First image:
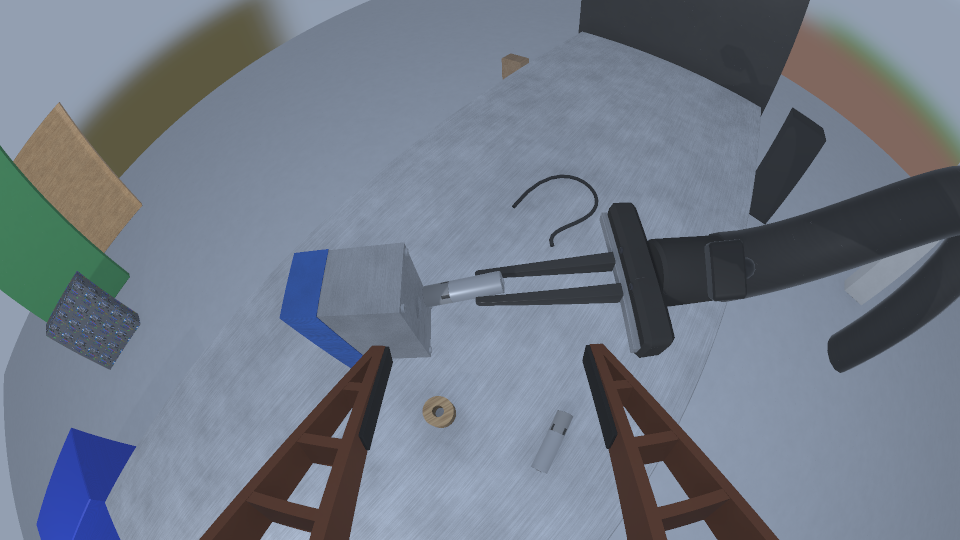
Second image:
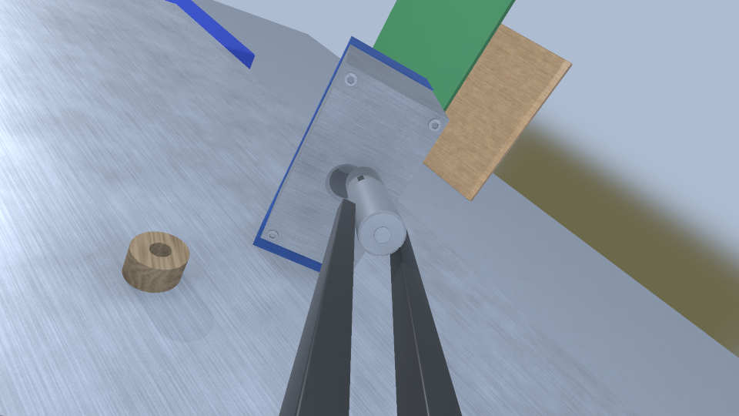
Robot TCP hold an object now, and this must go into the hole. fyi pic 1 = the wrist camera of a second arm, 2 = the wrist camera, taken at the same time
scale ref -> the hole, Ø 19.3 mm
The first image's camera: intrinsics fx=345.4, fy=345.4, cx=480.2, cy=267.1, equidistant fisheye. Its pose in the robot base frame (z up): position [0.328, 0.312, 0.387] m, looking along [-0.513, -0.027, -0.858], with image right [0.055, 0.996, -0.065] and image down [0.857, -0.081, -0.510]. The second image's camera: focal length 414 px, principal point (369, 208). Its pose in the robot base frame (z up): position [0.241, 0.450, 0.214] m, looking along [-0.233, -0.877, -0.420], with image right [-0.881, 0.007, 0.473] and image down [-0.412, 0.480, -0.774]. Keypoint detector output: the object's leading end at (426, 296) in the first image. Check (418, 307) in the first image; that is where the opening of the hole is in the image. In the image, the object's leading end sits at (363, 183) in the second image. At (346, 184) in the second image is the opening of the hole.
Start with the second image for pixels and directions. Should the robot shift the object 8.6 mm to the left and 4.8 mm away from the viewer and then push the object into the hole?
Not yet. Swing the object's back end 6° to the left and 9° away from the viewer, pivoting on its leading end. Then make that move, and guide it straight in.
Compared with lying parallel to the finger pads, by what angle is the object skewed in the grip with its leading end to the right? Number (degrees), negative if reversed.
-3
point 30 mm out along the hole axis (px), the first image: (453, 305)
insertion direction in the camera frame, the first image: [-1.00, 0.08, 0.03]
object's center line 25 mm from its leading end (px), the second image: (369, 199)
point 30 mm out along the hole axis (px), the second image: (344, 211)
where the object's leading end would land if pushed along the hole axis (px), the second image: (363, 176)
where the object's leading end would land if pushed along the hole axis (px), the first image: (416, 297)
